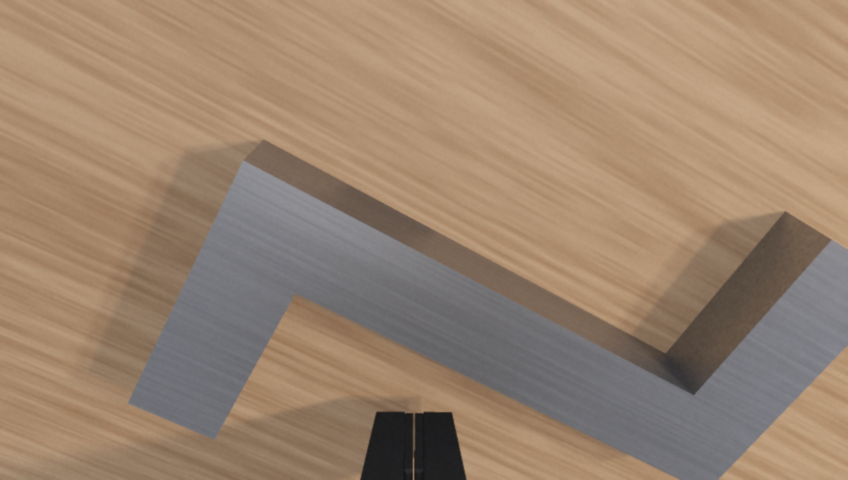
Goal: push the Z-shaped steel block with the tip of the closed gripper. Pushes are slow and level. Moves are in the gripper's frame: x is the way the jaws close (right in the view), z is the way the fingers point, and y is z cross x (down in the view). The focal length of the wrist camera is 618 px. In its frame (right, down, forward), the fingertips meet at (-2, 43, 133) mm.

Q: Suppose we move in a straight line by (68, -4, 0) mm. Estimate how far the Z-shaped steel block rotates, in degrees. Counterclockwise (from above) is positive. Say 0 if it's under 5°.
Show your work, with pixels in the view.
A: The push goes from (413, 440) to (733, 427).
In the view, it goes mostly right.
The center of mass is at (497, 326).
The push's line passes below the center of mass.
Pushing right, below the center of mass, turns it counterclockwise.
Answer: 13
